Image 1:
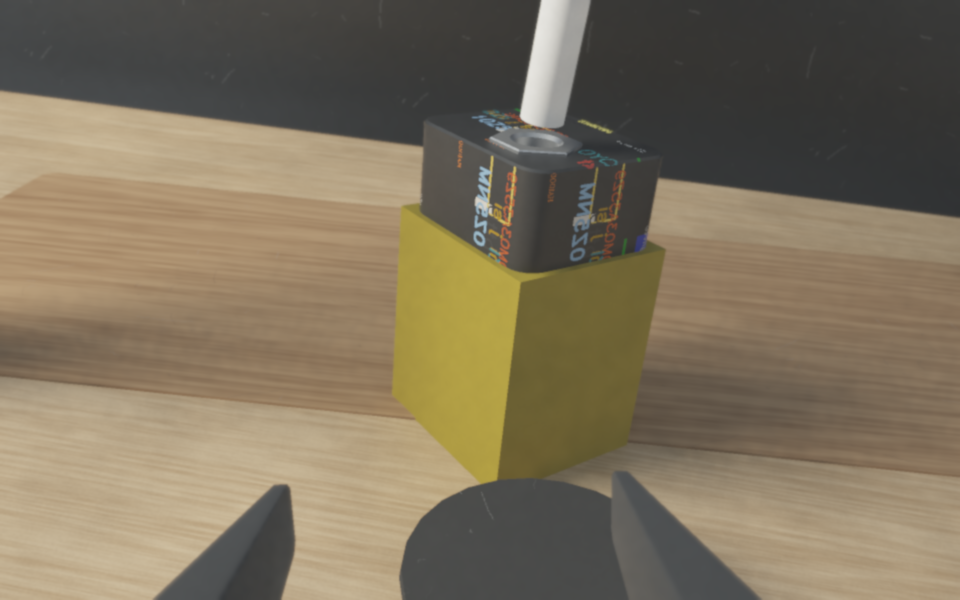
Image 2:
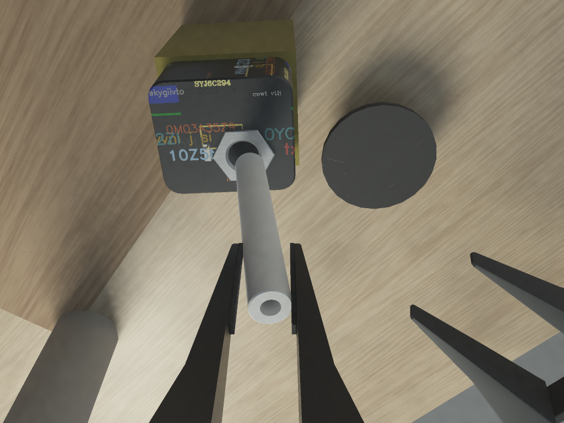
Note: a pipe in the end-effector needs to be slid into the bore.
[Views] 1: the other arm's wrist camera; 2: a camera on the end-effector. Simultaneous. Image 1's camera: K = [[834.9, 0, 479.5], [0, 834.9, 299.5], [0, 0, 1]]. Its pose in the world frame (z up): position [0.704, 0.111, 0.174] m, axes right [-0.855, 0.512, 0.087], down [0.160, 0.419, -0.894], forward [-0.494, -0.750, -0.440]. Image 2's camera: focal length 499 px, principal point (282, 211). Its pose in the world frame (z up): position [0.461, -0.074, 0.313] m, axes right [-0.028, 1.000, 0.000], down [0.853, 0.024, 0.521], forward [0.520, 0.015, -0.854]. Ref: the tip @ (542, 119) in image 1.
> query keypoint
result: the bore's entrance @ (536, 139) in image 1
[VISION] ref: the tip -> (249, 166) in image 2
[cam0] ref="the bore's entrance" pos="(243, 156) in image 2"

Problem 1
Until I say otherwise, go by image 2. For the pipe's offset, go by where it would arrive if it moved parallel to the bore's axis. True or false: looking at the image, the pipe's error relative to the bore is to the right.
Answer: True

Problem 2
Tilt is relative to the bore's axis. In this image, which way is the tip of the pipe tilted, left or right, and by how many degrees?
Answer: Left, 7 degrees

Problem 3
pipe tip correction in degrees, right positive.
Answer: 7

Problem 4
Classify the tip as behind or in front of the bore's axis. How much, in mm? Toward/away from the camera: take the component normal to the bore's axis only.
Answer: 0.8 mm behind

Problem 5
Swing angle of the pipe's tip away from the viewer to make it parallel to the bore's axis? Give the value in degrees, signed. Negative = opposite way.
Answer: -1

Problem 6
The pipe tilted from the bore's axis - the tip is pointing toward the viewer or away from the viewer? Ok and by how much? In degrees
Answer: 1° away
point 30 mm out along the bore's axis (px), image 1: (548, 36)
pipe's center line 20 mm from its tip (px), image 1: (555, 51)
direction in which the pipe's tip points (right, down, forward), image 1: [-0.15, 0.84, 0.52]
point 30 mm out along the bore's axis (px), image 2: (238, 188)
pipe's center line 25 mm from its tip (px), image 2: (253, 193)
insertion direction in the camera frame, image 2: [0.00, -0.52, 0.85]
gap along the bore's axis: 7.0 mm
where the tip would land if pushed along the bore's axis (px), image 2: (250, 159)
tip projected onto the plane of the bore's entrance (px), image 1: (539, 143)
